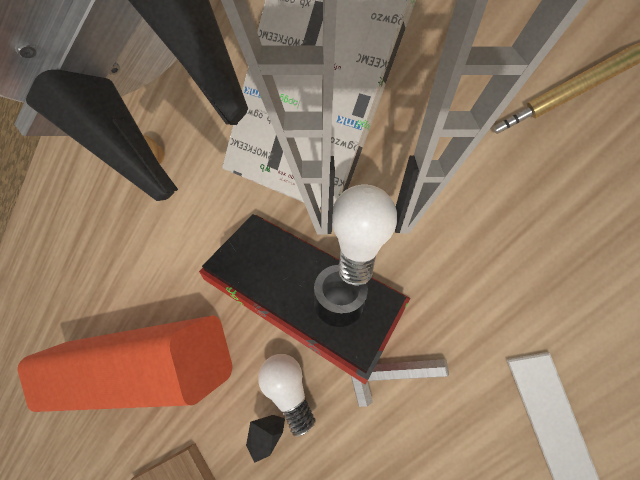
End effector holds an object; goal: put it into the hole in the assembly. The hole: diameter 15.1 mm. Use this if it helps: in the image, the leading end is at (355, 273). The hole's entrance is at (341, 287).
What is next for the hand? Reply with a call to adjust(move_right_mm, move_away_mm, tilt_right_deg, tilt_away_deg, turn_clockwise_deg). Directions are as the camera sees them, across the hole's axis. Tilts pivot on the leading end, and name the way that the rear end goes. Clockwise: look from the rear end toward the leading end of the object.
adjust(-4.6, -6.2, 1, -13, 0)
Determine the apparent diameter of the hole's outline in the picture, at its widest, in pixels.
37
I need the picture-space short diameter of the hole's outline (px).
33
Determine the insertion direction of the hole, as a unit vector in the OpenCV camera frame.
[-0.02, 0.57, 0.82]
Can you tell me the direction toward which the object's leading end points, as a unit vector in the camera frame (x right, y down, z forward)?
[-0.04, 0.74, 0.67]
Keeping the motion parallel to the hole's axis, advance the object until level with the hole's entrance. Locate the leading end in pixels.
(354, 276)
